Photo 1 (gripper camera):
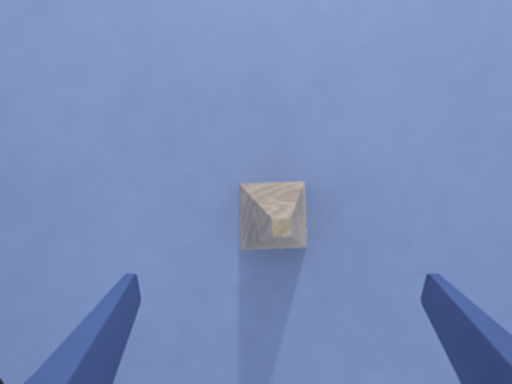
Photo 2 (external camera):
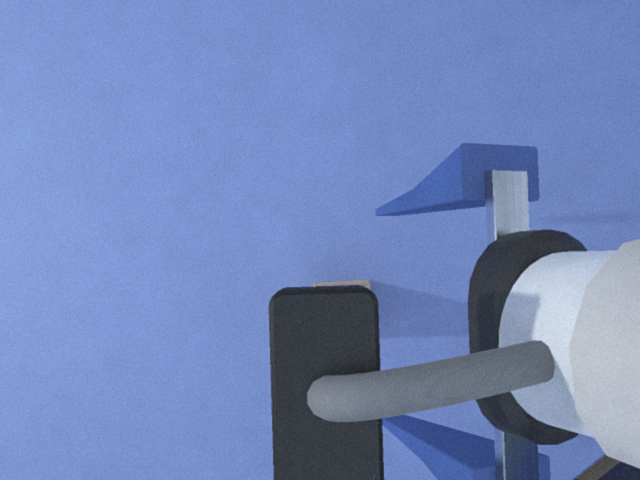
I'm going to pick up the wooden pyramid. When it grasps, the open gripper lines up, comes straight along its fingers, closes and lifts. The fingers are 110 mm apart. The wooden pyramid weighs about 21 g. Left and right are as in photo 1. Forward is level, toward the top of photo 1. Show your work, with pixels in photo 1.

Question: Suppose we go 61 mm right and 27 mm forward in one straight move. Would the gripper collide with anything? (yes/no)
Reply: Path of the gripper's tip: (281, 286) to (439, 216)
Height above the table: 57 mm to 57 mm
After 55 mm, a finger hits the wooden pyramid at (267, 239).
Answer: yes
